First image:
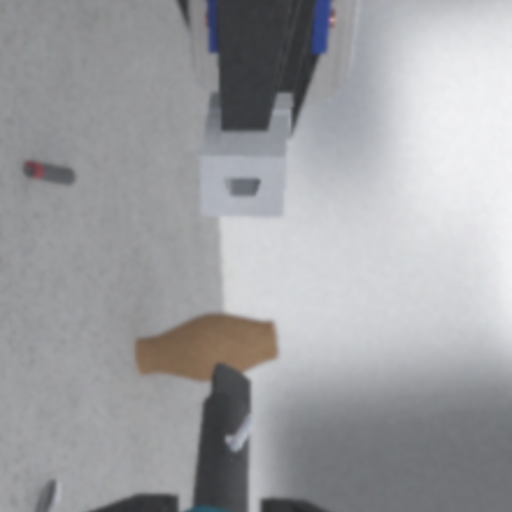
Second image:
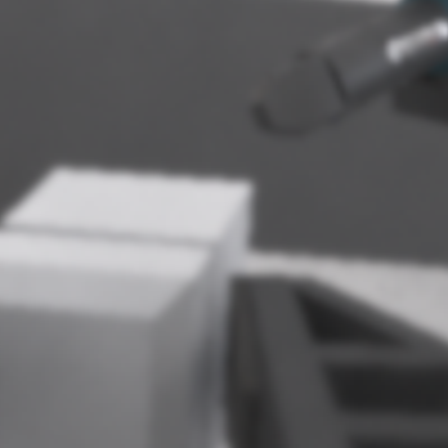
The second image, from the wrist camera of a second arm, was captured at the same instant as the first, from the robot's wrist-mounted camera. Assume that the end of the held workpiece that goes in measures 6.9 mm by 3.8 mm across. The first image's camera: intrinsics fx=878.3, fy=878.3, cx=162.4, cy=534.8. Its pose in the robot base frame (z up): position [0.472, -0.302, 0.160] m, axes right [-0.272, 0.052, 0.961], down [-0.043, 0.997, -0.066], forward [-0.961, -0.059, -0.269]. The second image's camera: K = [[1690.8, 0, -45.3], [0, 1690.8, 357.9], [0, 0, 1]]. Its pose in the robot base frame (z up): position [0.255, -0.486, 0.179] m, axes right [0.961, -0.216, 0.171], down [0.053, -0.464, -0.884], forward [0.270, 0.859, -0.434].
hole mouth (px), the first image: (242,187)
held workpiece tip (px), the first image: (229,370)
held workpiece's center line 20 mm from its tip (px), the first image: (225,434)
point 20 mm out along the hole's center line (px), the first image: (233,253)
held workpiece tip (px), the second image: (261,116)
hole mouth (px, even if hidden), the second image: (148,290)
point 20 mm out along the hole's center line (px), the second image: (196,218)
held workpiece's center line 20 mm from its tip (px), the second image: (345,73)
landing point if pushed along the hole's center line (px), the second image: (161,265)
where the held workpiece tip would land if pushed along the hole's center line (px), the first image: (252,183)
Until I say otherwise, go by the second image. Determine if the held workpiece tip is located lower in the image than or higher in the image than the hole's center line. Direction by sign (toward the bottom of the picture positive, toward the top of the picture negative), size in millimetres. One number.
-2.0
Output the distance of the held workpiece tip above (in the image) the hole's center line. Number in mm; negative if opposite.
2.0
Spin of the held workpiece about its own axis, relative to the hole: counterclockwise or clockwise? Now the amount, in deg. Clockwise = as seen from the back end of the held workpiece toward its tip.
28 degrees clockwise
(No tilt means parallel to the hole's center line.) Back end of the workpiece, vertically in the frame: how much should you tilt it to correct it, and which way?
3°, down
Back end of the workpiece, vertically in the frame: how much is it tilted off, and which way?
3°, up
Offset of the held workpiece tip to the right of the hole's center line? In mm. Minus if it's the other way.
0.9
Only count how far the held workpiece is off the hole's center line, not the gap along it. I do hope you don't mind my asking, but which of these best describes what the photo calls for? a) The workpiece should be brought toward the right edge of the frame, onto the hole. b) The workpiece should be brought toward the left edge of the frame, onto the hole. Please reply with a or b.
b
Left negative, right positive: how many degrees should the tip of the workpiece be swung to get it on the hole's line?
18°
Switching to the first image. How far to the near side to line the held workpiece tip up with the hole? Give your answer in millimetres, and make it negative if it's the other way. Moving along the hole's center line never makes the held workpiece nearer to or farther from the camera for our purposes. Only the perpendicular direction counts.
-1.1
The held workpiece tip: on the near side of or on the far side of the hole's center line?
near side
